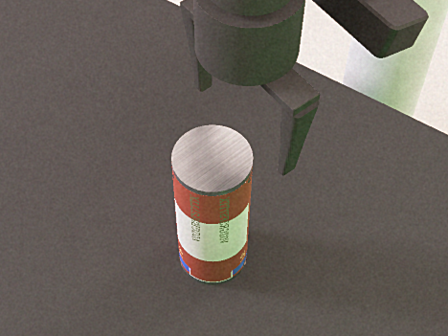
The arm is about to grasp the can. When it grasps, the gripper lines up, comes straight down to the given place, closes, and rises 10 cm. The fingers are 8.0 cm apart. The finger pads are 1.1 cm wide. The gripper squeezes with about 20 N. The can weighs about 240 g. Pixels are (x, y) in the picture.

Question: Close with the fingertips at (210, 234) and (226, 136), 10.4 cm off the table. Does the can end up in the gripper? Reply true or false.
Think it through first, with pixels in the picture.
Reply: Way in: clear.
The fingers overlap it by 3.0 cm from their tips.
Width at the pads: 5.2 cm
Once gripped, the pads press on it head-on.
Weight: about 240 g
Center of mass: (212, 211), 0.4 cm horizontally from the middle of where it's gripped
The pads can hold that.
Answer: true
